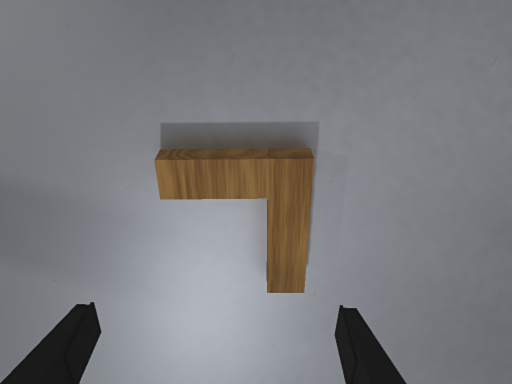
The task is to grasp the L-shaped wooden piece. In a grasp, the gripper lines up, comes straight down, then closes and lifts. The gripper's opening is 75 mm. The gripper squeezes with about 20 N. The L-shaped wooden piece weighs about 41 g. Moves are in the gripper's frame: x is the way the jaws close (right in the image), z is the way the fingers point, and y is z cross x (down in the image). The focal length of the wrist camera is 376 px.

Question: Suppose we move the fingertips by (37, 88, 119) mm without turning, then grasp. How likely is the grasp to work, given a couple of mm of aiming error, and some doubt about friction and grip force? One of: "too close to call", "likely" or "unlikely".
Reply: likely

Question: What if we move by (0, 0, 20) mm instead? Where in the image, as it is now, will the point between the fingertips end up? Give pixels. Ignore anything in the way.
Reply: (222, 274)

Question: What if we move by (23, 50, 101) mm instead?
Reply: (270, 249)

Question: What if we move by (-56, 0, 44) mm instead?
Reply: (93, 233)

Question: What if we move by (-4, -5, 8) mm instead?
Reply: (207, 288)

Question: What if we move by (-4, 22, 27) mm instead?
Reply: (214, 304)

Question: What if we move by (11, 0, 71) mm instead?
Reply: (253, 203)

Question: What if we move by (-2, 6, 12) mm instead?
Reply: (215, 304)

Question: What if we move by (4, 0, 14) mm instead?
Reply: (234, 287)
